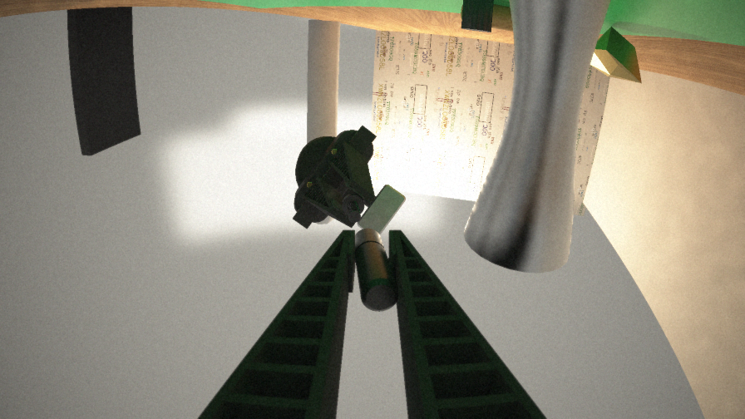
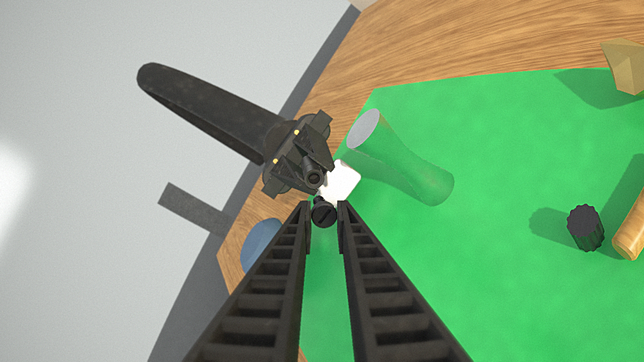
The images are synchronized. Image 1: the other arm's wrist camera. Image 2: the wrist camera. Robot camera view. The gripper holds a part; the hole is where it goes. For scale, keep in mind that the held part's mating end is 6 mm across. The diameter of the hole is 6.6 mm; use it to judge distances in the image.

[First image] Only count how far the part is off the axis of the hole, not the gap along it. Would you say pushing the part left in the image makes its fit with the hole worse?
Yes
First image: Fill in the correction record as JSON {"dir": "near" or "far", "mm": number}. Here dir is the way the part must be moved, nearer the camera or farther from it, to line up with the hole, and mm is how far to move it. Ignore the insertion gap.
{"dir": "far", "mm": 3.4}
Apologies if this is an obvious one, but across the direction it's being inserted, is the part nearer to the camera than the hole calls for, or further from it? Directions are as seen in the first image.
nearer
